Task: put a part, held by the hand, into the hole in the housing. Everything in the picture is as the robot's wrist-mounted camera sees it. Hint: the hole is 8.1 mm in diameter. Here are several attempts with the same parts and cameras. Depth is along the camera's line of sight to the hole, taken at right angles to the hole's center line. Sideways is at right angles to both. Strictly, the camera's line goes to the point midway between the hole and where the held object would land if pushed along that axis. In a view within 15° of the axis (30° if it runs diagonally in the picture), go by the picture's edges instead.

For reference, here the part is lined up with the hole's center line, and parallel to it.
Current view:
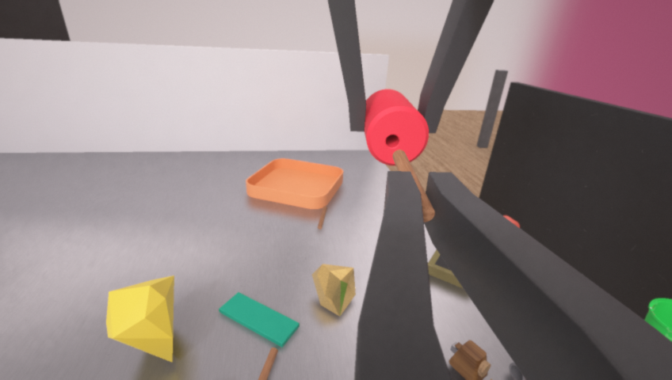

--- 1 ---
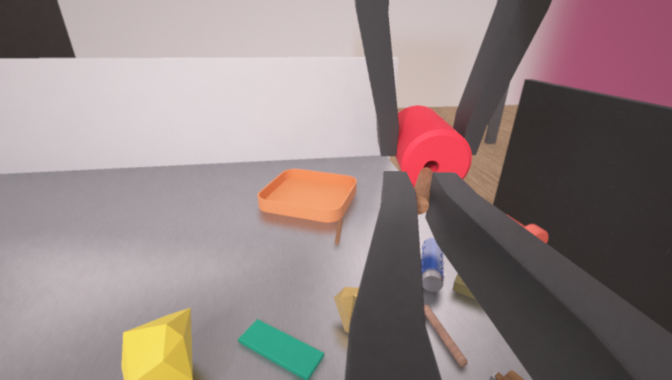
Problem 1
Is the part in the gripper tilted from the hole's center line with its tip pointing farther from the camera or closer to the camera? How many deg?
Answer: Farther, 19°

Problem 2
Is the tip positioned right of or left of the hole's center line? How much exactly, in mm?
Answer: Left, 3.9 mm

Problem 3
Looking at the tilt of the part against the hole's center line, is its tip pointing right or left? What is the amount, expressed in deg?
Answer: Right, 7°

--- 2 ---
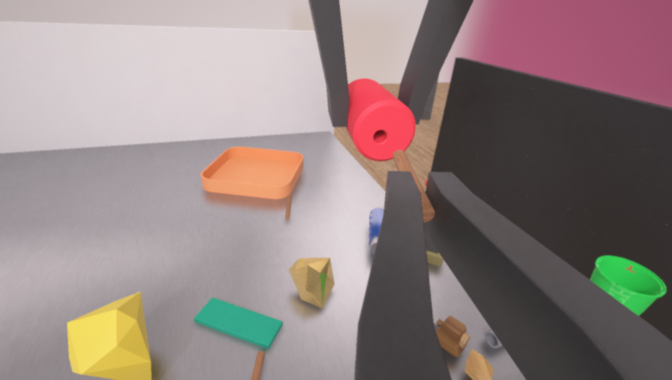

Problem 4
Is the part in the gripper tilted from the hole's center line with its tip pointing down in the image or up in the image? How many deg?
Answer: Down, 4°

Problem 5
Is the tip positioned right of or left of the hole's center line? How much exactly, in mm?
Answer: Right, 4.7 mm

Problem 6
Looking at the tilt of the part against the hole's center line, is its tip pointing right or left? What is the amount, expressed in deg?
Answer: Right, 10°

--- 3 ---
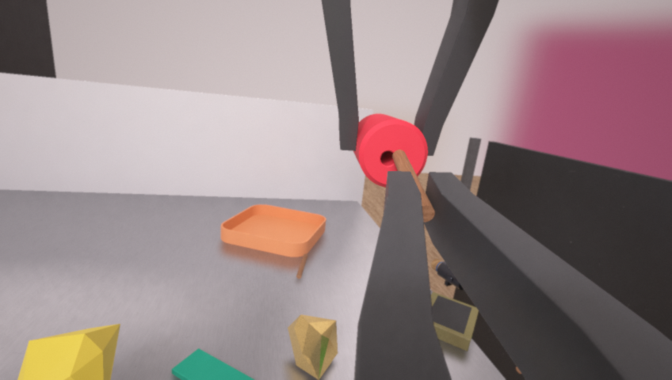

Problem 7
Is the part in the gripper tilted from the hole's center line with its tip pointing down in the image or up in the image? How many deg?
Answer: Up, 10°

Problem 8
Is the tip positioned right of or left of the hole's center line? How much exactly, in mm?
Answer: Right, 5.6 mm

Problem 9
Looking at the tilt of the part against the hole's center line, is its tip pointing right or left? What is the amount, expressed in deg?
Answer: Right, 2°

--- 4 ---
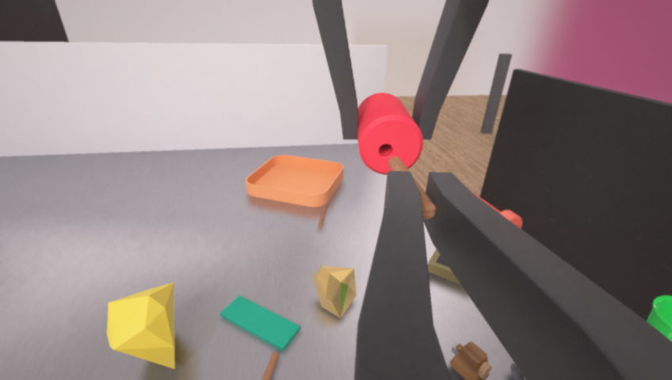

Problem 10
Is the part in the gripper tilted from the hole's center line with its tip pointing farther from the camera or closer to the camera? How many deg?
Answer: Farther, 6°

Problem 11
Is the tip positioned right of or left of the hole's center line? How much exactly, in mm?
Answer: Right, 2.6 mm

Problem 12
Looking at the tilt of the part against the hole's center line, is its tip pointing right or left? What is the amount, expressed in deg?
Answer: Left, 4°

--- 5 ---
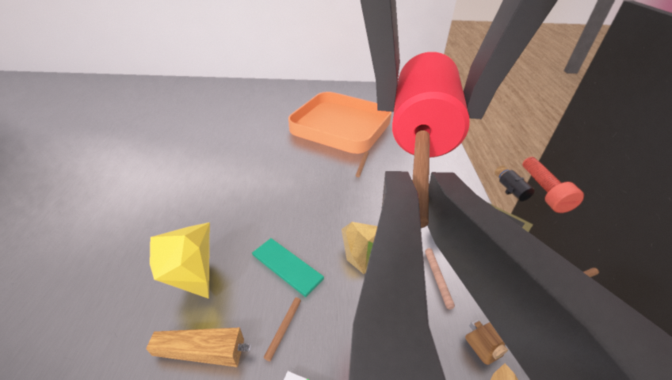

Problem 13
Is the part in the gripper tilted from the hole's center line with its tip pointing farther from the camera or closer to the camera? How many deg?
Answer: Closer, 1°

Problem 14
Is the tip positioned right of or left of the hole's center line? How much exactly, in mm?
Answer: Left, 0.1 mm

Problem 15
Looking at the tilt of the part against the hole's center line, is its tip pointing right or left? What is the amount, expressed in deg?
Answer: Right, 2°

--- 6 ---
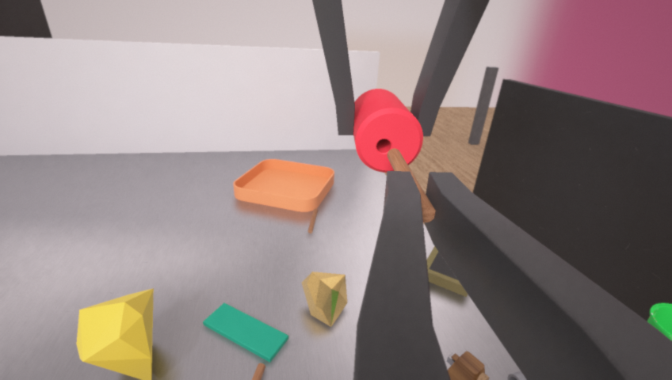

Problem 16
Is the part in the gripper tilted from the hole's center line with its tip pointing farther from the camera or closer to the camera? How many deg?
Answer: Closer, 1°

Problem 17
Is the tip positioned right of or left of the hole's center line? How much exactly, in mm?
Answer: Right, 2.9 mm

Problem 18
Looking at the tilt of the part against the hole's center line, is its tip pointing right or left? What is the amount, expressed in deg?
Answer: Left, 1°

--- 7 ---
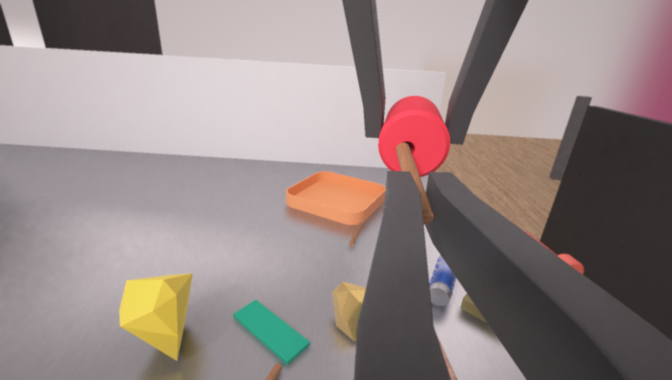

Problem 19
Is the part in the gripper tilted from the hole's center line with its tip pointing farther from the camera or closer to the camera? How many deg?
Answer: Closer, 9°

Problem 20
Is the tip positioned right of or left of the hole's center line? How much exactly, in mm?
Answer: Left, 2.3 mm

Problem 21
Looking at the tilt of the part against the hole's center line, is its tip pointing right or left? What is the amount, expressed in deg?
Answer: Left, 9°
